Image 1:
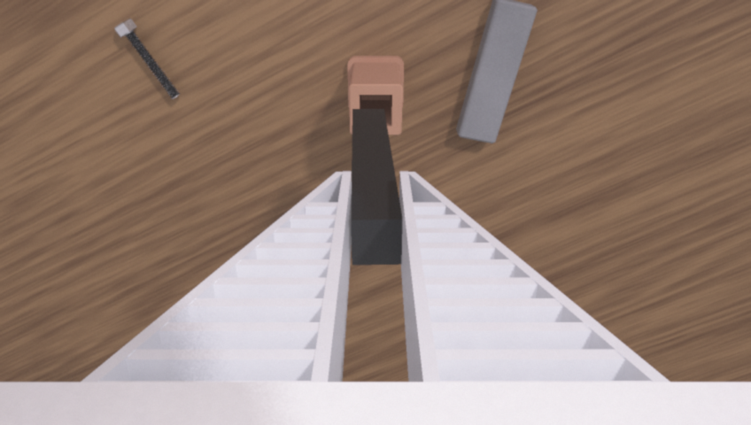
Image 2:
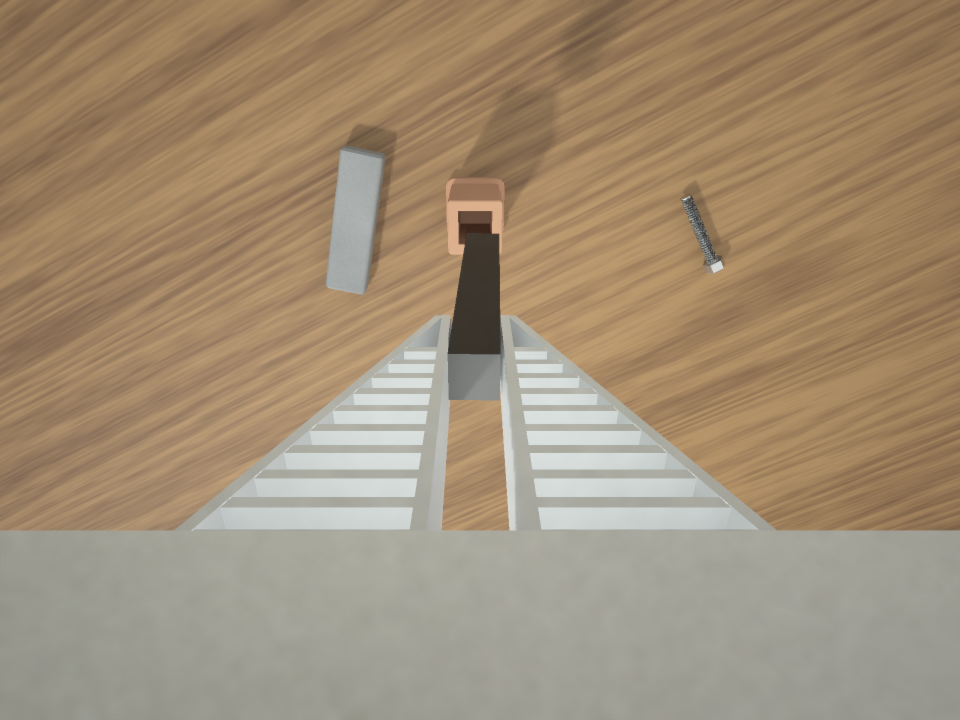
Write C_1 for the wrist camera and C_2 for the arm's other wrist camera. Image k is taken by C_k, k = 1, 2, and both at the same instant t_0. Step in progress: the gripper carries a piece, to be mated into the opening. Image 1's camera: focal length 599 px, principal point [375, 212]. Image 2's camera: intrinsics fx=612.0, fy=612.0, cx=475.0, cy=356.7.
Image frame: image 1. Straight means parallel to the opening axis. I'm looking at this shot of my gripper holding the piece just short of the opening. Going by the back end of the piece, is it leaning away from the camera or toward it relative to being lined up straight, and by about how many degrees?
Toward the camera, 2°

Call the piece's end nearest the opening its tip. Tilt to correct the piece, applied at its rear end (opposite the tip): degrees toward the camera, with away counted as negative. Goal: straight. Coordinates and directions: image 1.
-2°

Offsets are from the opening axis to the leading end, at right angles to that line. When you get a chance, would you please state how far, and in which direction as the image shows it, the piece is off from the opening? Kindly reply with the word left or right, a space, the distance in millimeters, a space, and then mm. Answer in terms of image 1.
left 2.6 mm

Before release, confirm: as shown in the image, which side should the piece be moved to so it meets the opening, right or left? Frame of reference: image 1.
Right

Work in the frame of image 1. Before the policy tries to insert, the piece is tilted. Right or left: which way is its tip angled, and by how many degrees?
Left, 2 degrees

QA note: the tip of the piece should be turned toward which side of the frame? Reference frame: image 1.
Right

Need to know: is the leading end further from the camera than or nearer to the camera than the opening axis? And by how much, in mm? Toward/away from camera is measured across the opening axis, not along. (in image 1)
Nearer, 2.0 mm

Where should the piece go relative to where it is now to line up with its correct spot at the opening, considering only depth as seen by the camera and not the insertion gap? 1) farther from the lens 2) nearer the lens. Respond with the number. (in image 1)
1

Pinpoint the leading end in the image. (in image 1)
[368, 124]

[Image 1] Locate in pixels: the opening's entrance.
[375, 110]

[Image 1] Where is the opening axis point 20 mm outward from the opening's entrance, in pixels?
[375, 127]

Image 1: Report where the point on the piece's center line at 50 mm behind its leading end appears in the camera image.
[372, 177]

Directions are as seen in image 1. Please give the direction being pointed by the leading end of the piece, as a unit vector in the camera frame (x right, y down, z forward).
[-0.03, -0.42, 0.91]

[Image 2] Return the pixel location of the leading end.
[482, 249]

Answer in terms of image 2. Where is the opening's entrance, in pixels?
[475, 227]

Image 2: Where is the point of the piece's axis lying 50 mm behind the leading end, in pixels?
[478, 306]

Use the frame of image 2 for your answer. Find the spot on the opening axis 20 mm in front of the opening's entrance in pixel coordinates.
[475, 241]

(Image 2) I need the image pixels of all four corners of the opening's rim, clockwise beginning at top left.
[458, 210], [492, 210], [491, 244], [458, 244]

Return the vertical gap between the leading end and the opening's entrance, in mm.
22.0 mm

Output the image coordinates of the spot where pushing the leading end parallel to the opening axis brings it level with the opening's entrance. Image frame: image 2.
[482, 233]

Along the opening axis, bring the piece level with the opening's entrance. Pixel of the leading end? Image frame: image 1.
[369, 105]
